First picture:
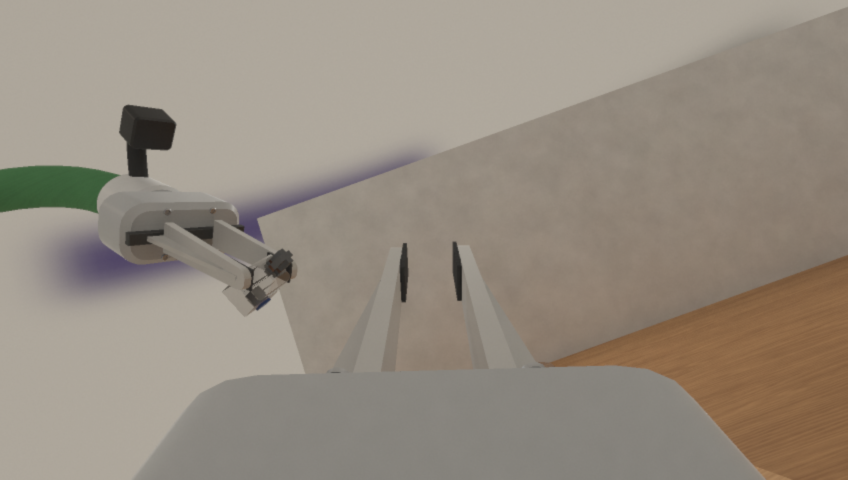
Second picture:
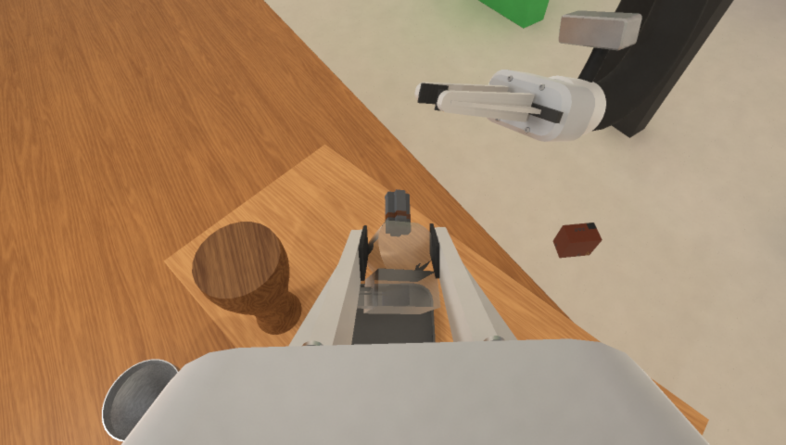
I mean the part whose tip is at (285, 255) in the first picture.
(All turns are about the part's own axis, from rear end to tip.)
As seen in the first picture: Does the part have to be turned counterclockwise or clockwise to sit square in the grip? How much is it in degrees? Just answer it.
19° clockwise

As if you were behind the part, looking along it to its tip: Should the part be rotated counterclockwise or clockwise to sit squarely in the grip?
Counterclockwise
